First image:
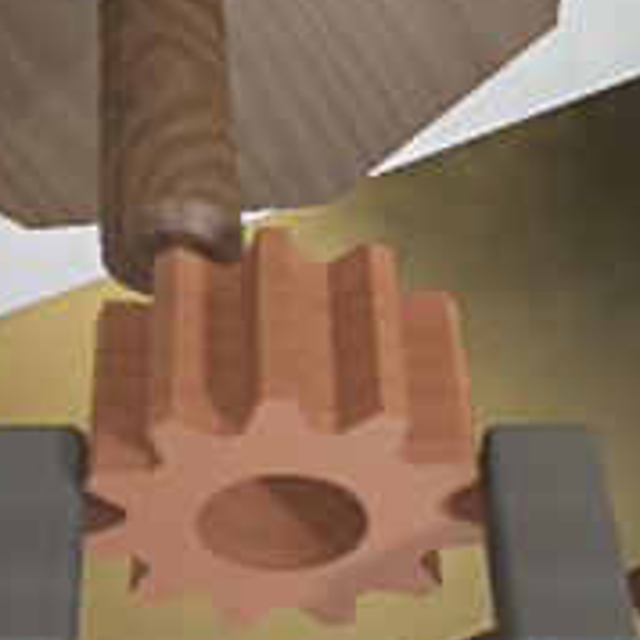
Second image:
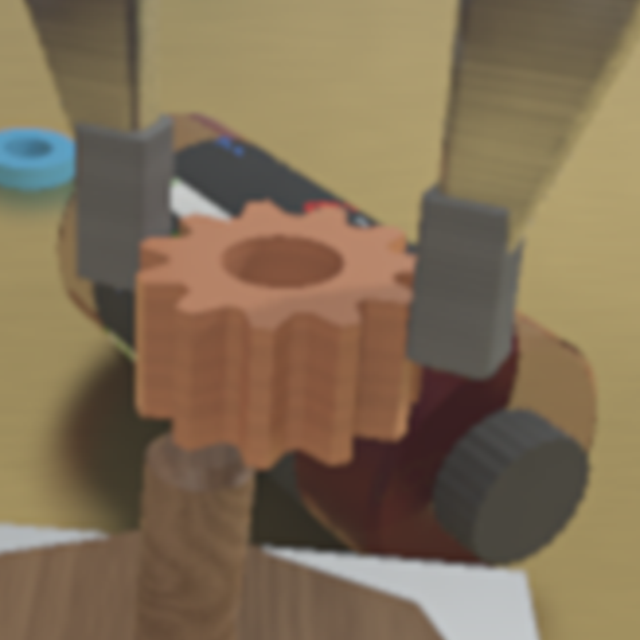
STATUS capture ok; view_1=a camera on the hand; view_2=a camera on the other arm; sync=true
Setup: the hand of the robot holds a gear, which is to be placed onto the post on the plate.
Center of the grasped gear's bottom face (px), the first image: (277, 353)
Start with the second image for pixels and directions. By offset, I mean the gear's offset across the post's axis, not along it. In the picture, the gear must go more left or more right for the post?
More left
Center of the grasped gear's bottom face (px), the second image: (274, 393)
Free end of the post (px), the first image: (173, 266)
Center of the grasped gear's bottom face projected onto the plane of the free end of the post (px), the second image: (265, 469)
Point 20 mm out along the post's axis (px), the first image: (182, 447)
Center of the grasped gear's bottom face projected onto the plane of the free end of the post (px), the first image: (268, 261)
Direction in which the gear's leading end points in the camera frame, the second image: [0.04, 0.84, 0.53]
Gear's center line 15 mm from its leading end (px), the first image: (281, 501)
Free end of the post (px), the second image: (201, 447)
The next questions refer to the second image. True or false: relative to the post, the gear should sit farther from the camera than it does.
True
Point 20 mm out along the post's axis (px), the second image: (215, 304)
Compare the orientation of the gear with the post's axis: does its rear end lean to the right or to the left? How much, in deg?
Left, 3°
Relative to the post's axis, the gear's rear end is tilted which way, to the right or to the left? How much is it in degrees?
Left, 3°
